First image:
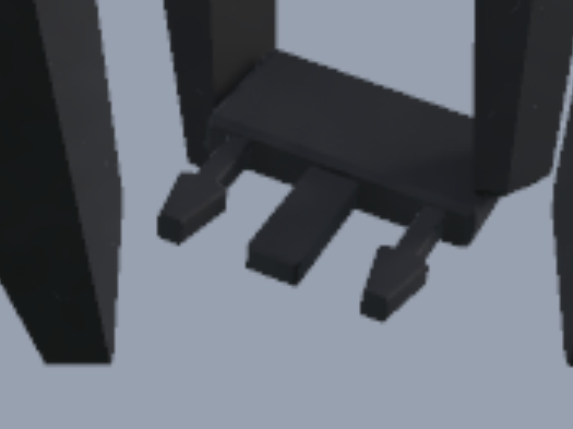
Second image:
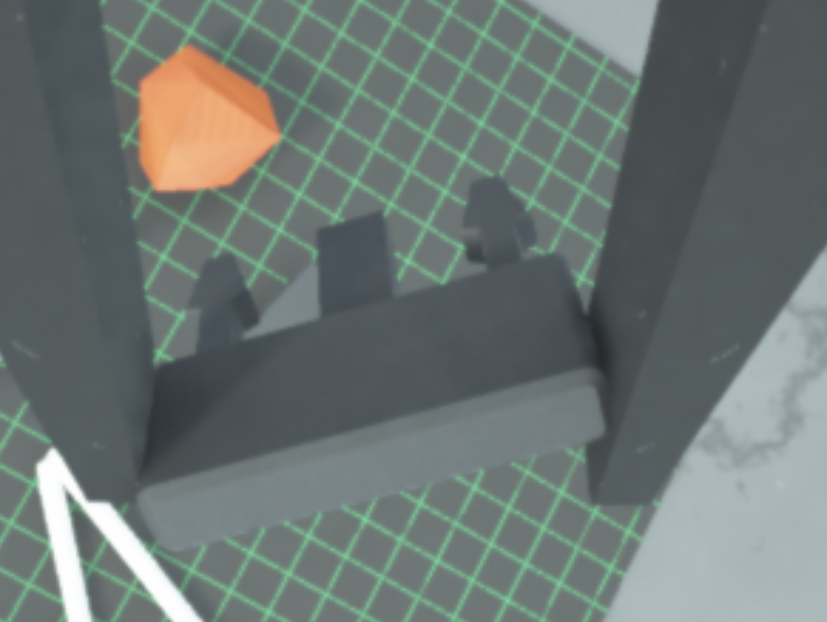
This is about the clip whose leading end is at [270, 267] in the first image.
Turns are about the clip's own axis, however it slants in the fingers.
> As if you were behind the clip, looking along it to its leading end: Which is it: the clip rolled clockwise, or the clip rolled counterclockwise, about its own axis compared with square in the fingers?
counterclockwise
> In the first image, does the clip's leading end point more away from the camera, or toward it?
toward
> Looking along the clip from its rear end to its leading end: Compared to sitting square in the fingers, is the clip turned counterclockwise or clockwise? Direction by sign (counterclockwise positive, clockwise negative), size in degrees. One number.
+18
